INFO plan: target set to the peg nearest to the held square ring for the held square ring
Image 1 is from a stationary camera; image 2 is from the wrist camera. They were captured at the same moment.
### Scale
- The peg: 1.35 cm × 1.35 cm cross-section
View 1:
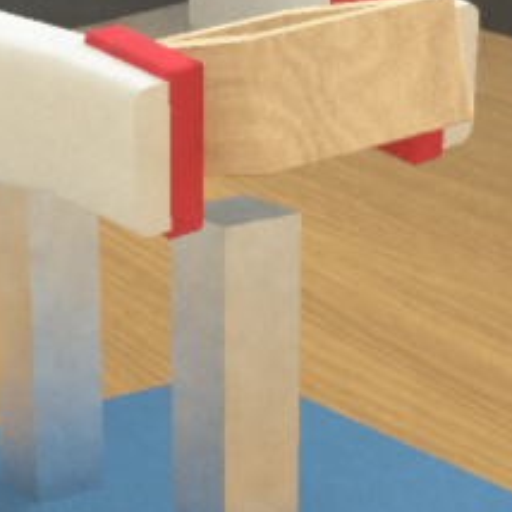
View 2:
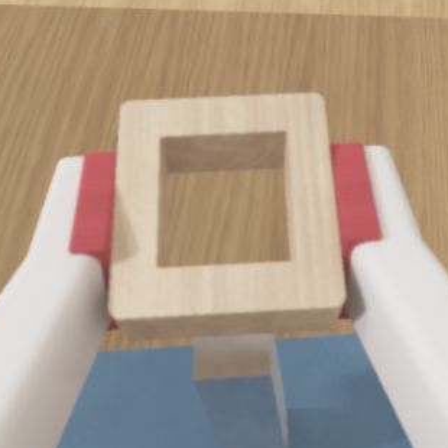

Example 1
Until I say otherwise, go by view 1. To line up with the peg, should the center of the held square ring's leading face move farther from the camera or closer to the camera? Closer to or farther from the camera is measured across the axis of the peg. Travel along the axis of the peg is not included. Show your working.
View 1: leading end at [292, 147], peg at [235, 210]
View 2: leading end at [227, 229], peg at [231, 337]
Let g be the gap along the axis, d the offset away from view 1's camera, and s the offset to the right in view 1
s ≈ 8.1 mm
In view 1 it looks 8.5 mm out along the axis: 0.97 g + 0.25 d = 8.5
In view 2 it looks 4.2 mm across the axis (right is positive): -0.78 d - 0.63 s = 4.2
Solving: g = 11.8 mm, d = -11.9 mm
=> farther

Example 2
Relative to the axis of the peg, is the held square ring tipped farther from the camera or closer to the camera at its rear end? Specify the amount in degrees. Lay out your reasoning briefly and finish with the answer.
Leading end at [292, 147]
10 mm back along its center line: [280, 75]
If it were straight, that would be at [293, 75]
The difference has a component of 1.5 px farther from the camera
At about 1.42 px/mm, that's 1.5 / 1.42 = 1.1 mm
Its rear end leans asin(1.1 / 10) = 6° that way, so its leading end points closer to the camera
=> farther, 6°

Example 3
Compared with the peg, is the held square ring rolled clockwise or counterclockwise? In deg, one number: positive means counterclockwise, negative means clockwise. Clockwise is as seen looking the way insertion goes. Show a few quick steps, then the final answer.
Across its leading end, its midline runs from [186, 176] to [392, 120]
Matched to the peg, that would run from [185, 176] to [393, 120]
So it's rolled about 0°
=> 0

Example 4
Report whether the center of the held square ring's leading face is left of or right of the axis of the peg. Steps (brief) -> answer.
Leading end at [292, 147], peg at [235, 210]
Gap along the axis ≈ 12.0 mm
Pushed straight on, it lands at [292, 232]
Its miss has a component of 57.1 px right
Scale that way ≈ 7.07 px/mm
Offset = 57.1 / 7.07 = 8.1 mm
=> right

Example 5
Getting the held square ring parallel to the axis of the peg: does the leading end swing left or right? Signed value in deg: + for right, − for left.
-10

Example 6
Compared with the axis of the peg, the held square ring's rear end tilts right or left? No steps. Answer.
left
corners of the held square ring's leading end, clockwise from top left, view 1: [115, 176], [315, 123], [479, 118], [266, 177]
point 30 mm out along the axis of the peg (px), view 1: [235, 3]
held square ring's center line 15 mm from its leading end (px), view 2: [225, 200]
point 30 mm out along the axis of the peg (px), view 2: [211, 258]
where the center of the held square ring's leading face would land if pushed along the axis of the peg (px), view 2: [234, 259]

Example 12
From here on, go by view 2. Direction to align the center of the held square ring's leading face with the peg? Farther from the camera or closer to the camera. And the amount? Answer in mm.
closer, 13.9 mm
